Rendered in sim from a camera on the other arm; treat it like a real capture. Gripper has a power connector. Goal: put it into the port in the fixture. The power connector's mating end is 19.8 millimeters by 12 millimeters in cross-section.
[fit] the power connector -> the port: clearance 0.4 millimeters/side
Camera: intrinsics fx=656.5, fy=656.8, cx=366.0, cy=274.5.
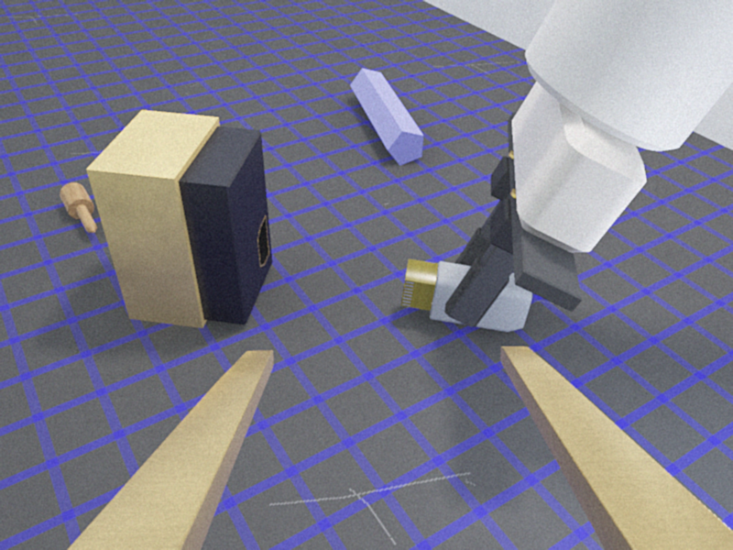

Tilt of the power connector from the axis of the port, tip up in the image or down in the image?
up
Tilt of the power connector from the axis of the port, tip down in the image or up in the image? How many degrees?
up, 3 degrees
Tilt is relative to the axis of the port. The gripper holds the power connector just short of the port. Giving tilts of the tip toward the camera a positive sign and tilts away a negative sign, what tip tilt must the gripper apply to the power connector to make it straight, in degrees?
-2°
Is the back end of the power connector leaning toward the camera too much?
No
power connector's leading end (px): [404, 284]
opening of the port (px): [263, 244]
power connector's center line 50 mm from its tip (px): [518, 304]
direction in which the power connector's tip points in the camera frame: [-0.98, -0.16, 0.06]
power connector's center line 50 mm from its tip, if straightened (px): [520, 298]
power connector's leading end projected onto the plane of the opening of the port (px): [259, 267]
